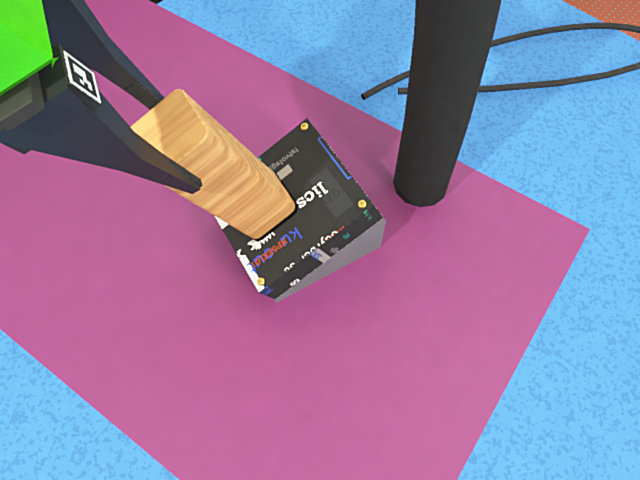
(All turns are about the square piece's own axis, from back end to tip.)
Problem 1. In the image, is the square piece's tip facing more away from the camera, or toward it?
away

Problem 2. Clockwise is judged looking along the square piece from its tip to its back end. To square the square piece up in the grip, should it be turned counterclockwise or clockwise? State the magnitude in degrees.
counterclockwise, 12 degrees
